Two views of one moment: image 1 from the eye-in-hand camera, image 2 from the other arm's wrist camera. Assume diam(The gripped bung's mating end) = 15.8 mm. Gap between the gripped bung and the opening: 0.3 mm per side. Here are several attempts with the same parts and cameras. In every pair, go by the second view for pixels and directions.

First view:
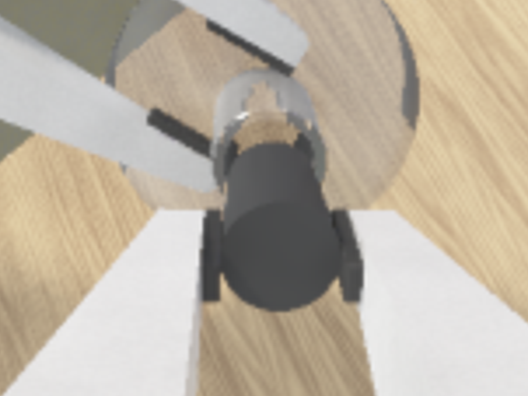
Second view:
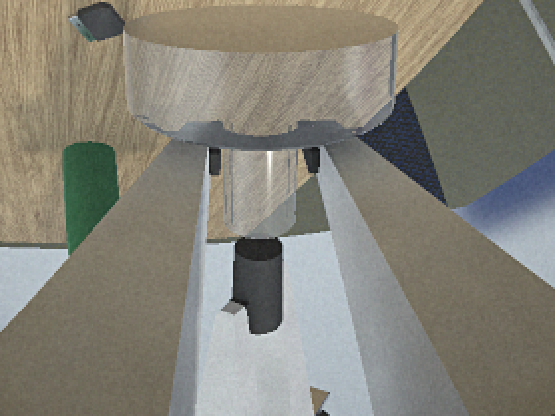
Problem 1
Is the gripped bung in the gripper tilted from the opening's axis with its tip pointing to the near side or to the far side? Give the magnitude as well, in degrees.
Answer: 0°
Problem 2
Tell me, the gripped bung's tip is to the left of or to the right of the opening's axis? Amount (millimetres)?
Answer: 0 mm
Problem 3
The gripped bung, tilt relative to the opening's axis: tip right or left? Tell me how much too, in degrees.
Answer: 0°
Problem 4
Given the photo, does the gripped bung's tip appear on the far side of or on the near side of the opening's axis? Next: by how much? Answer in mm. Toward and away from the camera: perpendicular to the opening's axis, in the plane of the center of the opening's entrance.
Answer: 0 mm
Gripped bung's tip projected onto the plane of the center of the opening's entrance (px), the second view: (259, 220)

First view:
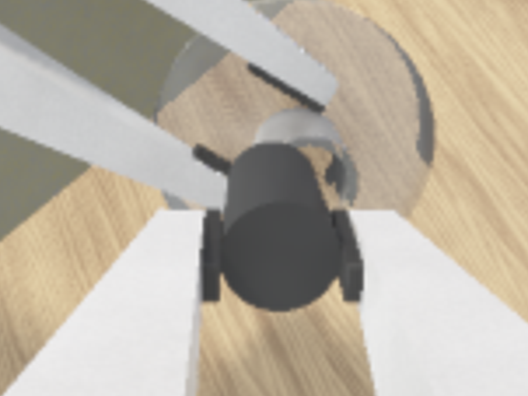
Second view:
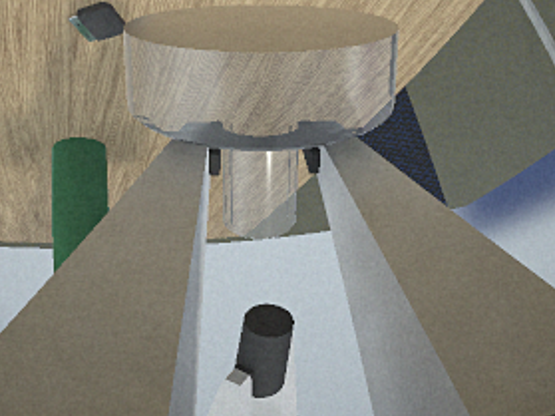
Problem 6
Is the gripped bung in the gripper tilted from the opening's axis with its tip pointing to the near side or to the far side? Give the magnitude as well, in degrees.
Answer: Near side, 2°
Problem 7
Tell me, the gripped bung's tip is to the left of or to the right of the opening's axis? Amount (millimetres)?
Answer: Right, 4 mm
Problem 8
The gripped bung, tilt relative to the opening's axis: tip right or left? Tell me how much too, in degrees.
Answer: Right, 5°
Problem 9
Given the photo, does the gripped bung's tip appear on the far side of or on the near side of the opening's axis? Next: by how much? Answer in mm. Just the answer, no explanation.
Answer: Near side, 12 mm
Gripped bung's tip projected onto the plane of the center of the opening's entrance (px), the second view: (271, 242)

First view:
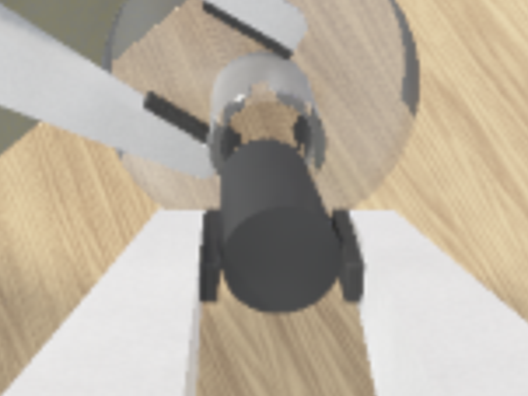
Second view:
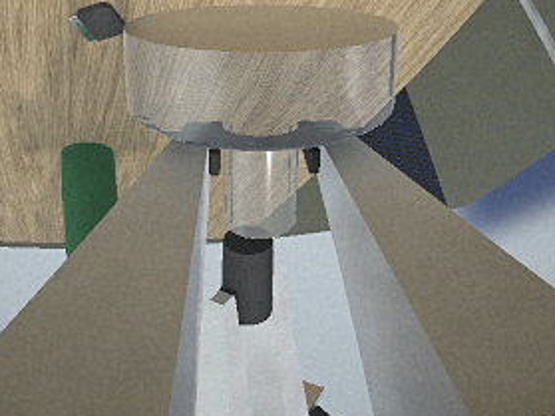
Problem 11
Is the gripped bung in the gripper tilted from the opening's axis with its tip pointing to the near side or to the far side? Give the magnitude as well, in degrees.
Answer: Near side, 3°
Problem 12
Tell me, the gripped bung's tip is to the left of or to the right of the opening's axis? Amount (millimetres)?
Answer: Left, 3 mm
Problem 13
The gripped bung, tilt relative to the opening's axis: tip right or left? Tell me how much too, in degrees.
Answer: Right, 1°
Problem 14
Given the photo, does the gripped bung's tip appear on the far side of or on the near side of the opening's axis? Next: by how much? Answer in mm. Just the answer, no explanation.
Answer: Far side, 1 mm
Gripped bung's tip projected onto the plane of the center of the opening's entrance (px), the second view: (248, 218)

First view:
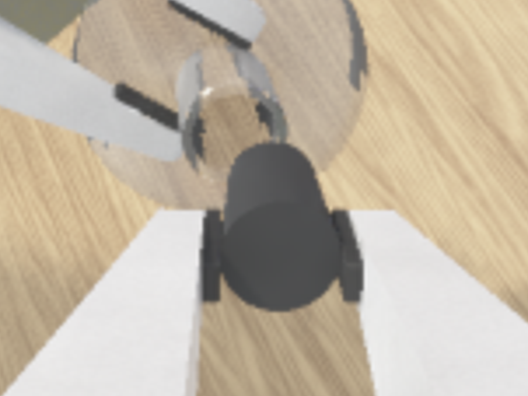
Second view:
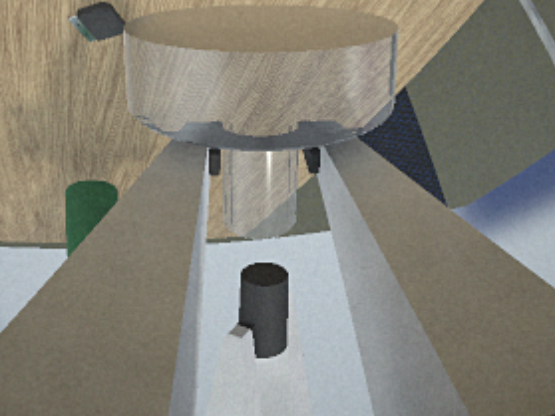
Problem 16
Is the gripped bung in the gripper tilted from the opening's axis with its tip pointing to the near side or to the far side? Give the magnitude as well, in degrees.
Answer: Far side, 5°
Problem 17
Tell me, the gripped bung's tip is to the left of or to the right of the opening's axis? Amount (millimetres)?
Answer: Right, 2 mm
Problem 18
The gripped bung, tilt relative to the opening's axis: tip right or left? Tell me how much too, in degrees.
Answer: 0°
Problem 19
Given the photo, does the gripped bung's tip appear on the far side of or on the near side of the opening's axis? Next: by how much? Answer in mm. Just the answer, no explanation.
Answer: Far side, 4 mm
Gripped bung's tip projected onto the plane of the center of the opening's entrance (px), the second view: (265, 213)
